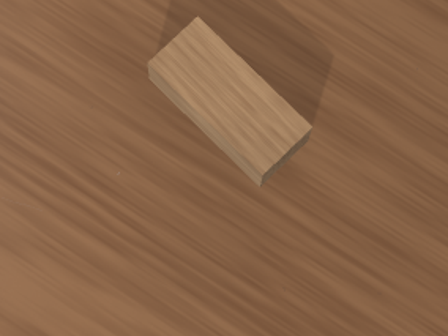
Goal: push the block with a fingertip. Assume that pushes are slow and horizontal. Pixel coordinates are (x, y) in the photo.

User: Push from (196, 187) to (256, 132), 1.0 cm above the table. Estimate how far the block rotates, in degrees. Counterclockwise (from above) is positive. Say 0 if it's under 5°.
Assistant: 37
